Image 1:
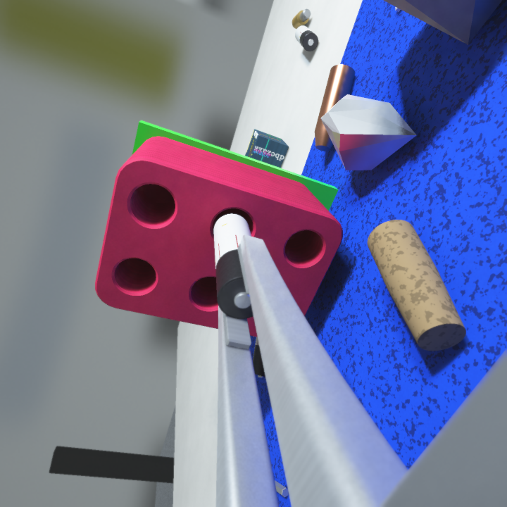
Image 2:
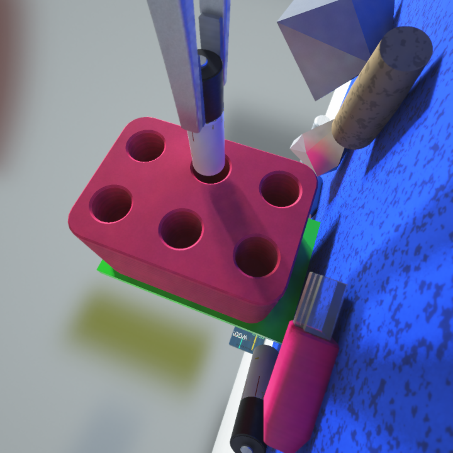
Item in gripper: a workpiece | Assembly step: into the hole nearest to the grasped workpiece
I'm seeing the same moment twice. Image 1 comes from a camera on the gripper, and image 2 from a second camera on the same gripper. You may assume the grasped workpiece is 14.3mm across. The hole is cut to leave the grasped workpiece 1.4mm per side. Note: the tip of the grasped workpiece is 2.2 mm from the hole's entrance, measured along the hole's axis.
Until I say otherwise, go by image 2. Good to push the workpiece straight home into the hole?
Yes. It's lined up and straight, so slide it straight in.
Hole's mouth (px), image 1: [233, 228]
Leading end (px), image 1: [231, 230]
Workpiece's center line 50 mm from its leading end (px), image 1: [243, 299]
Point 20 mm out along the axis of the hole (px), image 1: [237, 250]
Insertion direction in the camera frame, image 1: [-0.13, -0.44, 0.89]
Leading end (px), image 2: [208, 162]
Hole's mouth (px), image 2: [211, 166]
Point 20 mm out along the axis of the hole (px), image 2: [208, 136]
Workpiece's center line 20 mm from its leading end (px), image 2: [206, 132]
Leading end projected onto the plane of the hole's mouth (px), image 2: [209, 165]
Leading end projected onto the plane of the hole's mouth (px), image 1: [231, 228]
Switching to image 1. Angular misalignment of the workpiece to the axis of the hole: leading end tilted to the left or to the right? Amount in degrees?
0°
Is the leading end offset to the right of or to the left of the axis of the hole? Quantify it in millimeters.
Left, 1 mm
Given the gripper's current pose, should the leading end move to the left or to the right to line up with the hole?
Right
